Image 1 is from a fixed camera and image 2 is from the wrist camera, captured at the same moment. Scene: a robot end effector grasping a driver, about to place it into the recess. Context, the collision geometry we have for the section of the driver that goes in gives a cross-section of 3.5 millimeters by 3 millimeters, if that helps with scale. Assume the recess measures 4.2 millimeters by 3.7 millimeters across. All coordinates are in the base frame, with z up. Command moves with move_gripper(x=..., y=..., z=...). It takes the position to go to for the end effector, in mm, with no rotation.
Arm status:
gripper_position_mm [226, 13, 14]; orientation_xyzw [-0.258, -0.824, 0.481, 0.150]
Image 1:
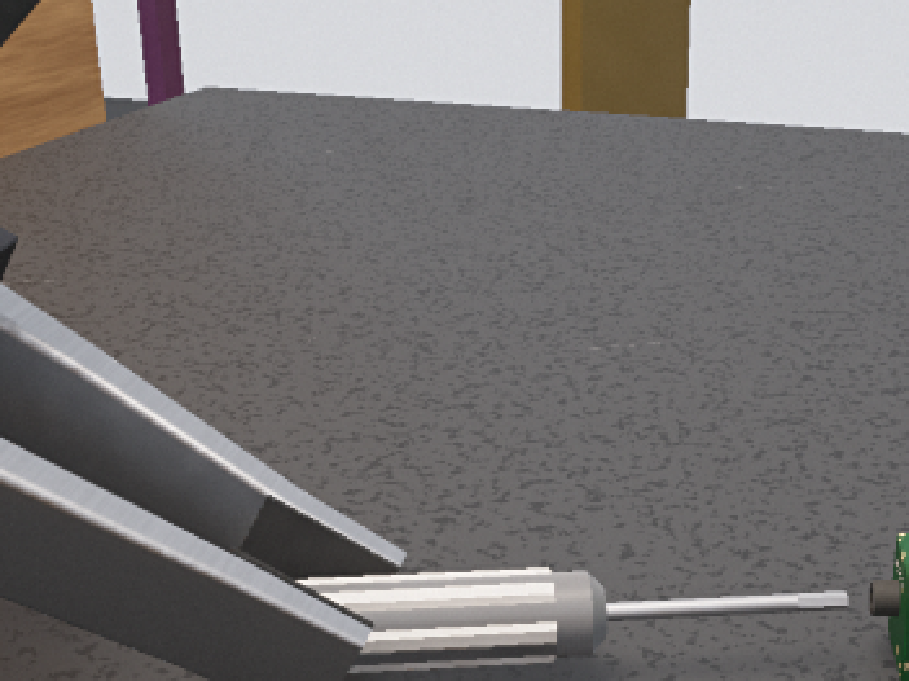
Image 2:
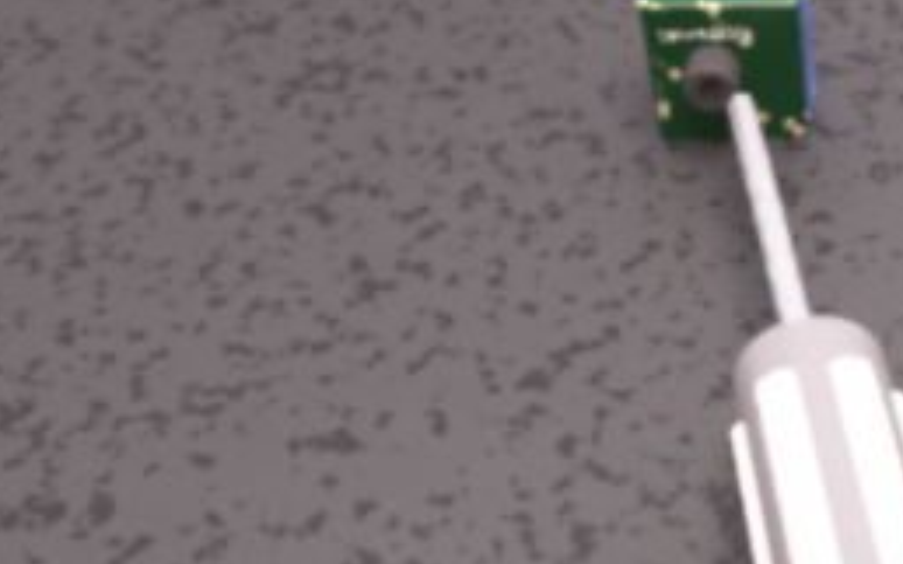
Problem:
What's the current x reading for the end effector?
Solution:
226
